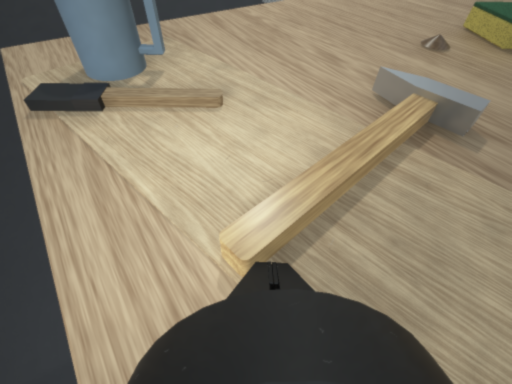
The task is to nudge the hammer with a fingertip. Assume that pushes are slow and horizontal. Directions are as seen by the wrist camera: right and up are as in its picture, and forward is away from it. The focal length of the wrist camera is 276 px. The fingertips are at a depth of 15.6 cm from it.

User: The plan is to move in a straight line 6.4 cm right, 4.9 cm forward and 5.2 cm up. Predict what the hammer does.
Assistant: It slides along with almost no turn.

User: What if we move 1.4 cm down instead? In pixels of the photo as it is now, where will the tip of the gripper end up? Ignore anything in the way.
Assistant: (271, 297)

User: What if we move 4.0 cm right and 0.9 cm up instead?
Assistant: (342, 256)

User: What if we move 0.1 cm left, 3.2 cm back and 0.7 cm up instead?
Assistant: (273, 278)

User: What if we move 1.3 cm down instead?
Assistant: (270, 296)
